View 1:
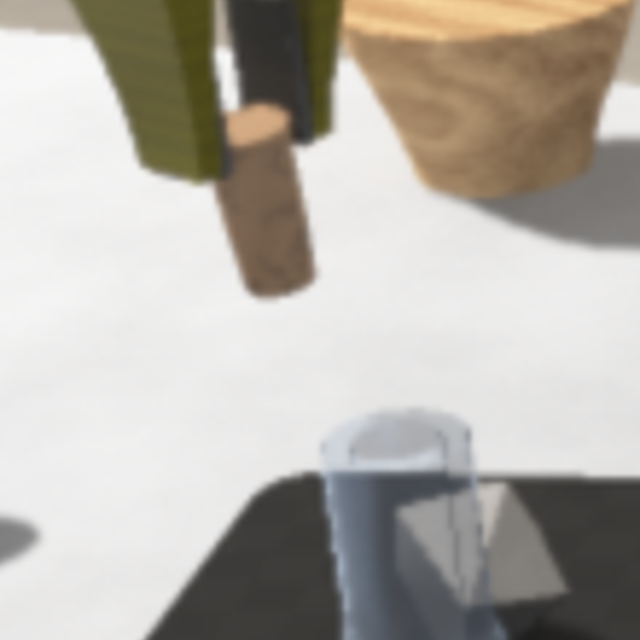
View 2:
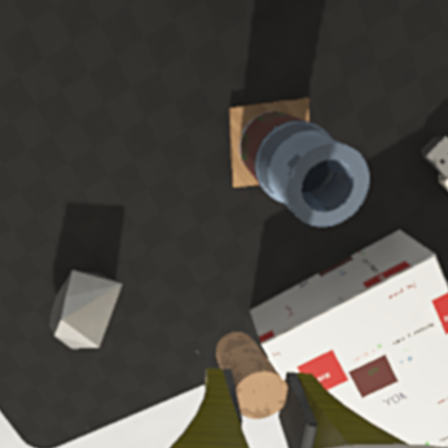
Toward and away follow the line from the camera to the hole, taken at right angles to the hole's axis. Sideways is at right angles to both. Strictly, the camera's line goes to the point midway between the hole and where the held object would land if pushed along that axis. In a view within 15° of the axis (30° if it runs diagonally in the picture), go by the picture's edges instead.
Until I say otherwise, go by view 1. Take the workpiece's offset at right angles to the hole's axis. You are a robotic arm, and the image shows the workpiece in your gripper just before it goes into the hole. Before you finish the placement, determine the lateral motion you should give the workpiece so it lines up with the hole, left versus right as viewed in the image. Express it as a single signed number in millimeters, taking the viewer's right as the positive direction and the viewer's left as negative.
+11.5 mm

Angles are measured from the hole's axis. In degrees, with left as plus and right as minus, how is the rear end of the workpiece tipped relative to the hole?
+5°

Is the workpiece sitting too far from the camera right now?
Yes

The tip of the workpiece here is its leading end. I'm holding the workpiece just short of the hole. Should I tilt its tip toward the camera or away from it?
Toward the camera.
